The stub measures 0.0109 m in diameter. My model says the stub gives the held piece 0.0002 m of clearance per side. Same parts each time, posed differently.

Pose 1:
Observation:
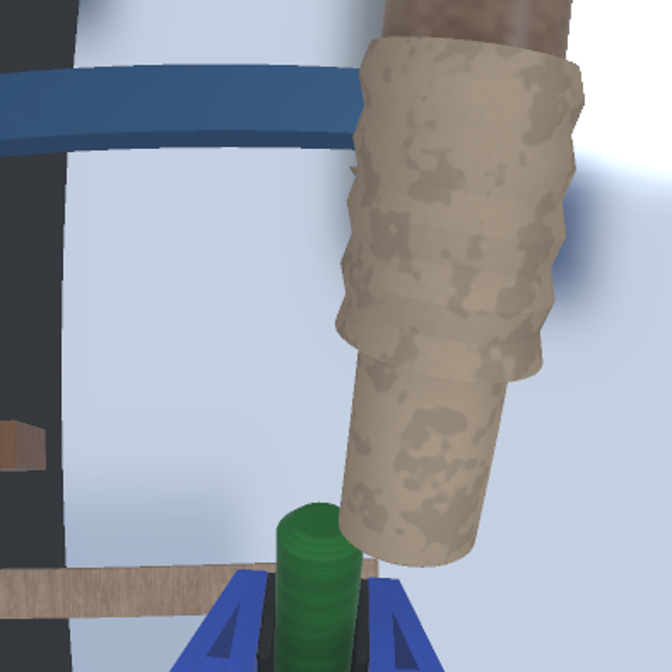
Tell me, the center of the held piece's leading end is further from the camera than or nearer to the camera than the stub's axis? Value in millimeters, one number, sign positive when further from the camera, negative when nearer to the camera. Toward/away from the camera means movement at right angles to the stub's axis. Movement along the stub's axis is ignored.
-7.2
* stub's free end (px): (321, 519)
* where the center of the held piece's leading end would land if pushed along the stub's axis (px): (401, 568)
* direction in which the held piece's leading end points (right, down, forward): [-0.08, 0.88, 0.46]

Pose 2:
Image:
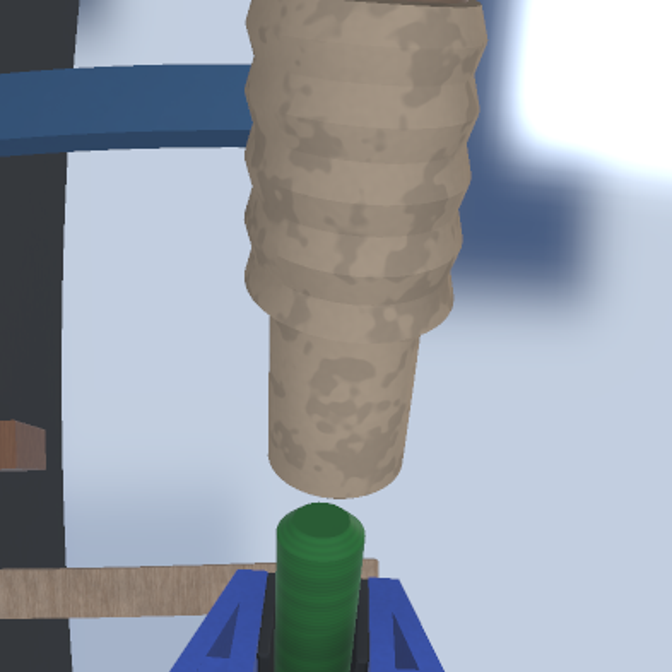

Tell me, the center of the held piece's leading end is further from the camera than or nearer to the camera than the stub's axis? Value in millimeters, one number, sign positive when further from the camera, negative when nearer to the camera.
-1.1
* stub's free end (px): (321, 519)
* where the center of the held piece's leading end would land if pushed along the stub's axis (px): (330, 526)
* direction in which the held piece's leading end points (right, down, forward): [-0.03, 0.76, 0.65]

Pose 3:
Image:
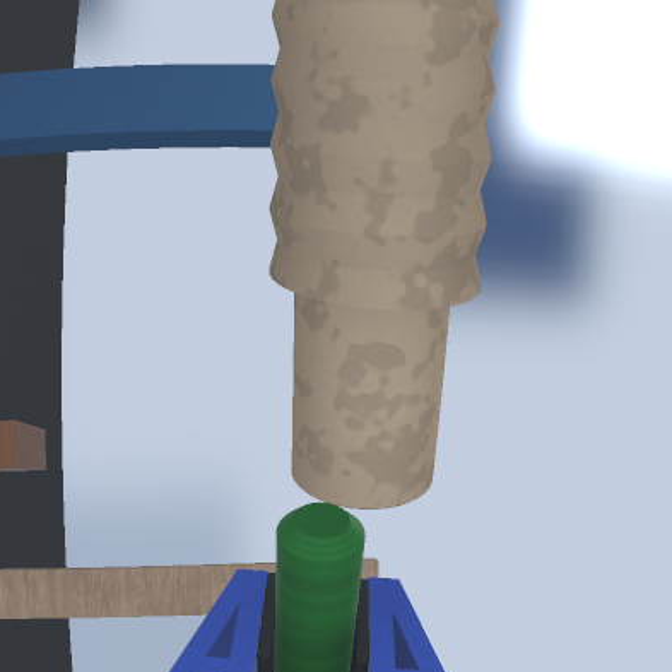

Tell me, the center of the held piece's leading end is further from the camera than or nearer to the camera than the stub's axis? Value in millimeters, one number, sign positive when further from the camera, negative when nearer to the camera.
-5.4
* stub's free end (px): (321, 519)
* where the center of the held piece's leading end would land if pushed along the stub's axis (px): (354, 551)
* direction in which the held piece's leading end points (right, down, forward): [-0.02, 0.88, 0.48]

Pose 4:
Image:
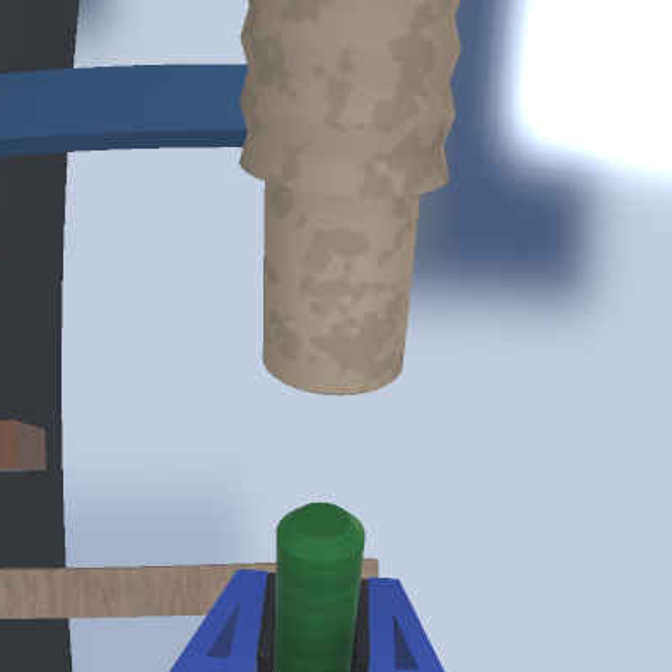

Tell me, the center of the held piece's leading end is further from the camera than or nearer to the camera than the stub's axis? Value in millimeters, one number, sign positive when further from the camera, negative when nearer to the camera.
+1.6
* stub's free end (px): (321, 519)
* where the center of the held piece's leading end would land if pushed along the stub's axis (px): (323, 511)
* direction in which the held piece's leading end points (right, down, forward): [-0.03, 0.81, 0.59]

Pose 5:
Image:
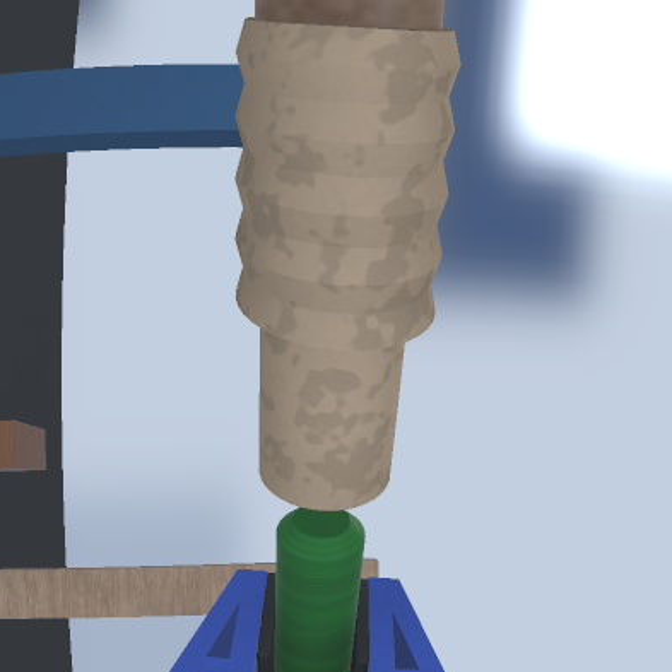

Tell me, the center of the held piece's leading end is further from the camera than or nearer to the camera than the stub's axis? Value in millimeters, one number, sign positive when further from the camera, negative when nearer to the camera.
0.0
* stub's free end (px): (321, 519)
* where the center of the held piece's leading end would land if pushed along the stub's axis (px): (321, 519)
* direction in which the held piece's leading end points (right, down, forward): [-0.03, 0.81, 0.59]

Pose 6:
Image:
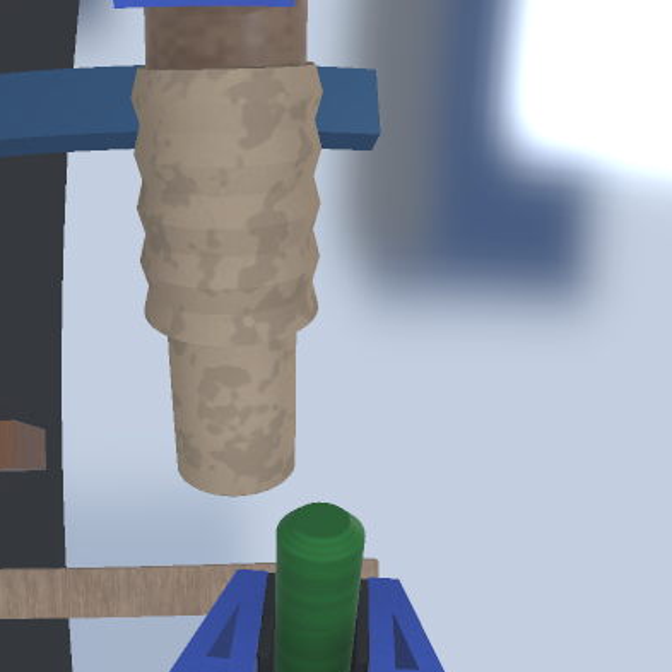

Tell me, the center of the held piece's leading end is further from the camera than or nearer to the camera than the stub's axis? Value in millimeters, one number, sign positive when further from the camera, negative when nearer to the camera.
+8.7
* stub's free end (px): (321, 519)
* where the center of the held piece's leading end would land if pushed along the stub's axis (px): (236, 475)
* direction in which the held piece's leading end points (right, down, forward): [-0.01, 0.84, 0.55]

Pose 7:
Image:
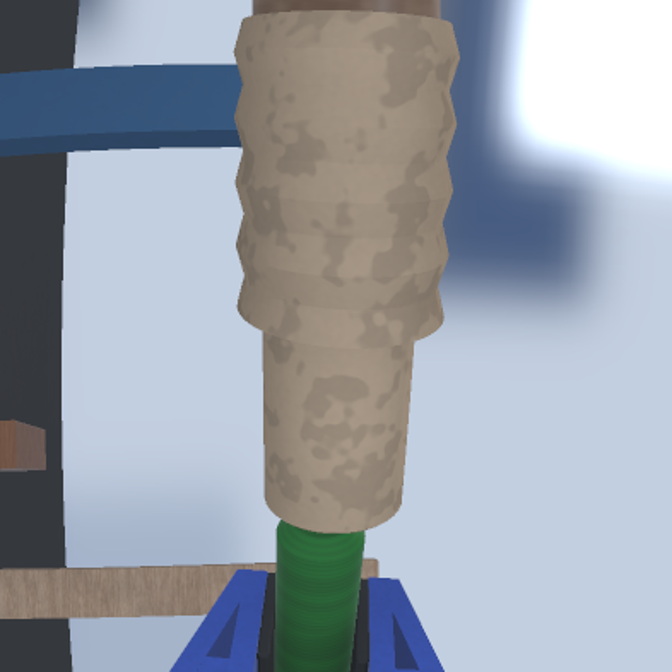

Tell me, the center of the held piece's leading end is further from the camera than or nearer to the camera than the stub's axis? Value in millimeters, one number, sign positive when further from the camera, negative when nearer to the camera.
-5.1
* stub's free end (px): (321, 519)
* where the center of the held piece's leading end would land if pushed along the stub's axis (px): (329, 548)
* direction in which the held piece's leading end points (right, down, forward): [-0.01, 0.87, 0.50]

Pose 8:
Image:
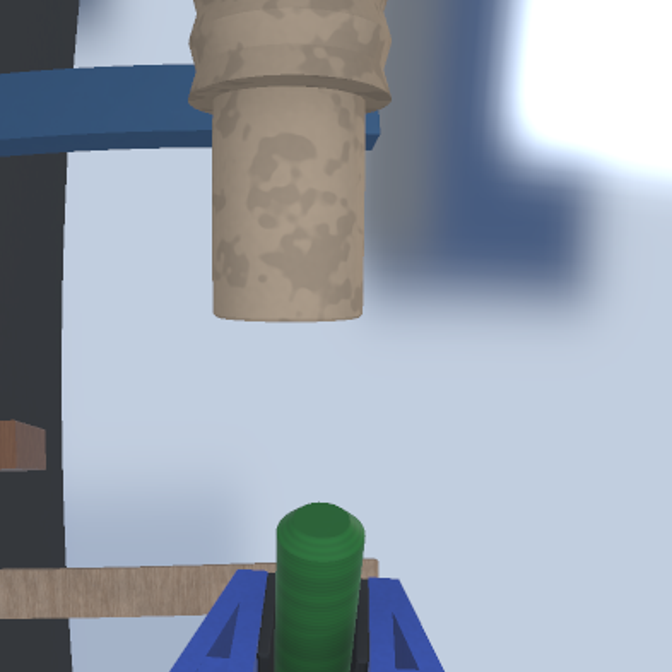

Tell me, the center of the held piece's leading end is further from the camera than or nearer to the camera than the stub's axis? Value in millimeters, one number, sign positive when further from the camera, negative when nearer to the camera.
-1.1
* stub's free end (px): (321, 519)
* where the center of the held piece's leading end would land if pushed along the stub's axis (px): (282, 523)
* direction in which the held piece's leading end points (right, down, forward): [-0.01, 0.96, 0.29]
